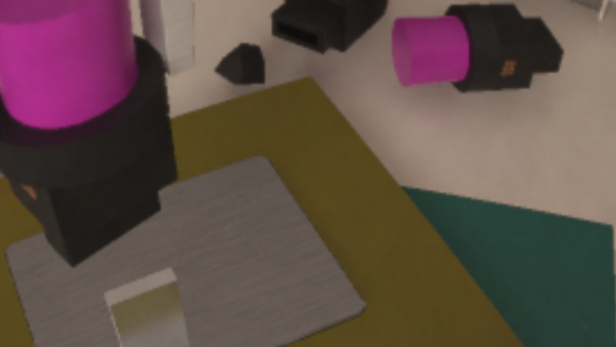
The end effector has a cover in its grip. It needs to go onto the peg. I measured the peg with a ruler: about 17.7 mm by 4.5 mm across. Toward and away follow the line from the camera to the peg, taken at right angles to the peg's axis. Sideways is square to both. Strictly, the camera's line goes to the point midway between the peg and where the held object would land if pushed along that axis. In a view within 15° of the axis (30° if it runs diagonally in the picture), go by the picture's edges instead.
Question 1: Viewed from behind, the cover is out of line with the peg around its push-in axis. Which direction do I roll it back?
Clockwise
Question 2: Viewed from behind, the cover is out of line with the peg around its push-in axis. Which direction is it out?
Counterclockwise
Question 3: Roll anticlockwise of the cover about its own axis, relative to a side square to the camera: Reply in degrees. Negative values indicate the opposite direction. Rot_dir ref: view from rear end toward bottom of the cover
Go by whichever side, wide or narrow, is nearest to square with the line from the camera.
24
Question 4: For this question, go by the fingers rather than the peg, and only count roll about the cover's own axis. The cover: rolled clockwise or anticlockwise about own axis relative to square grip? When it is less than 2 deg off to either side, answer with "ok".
anticlockwise
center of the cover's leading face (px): (104, 225)
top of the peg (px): (140, 286)
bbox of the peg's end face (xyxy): [104, 267, 176, 305]
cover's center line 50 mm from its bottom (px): (60, 39)
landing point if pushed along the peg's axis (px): (122, 292)
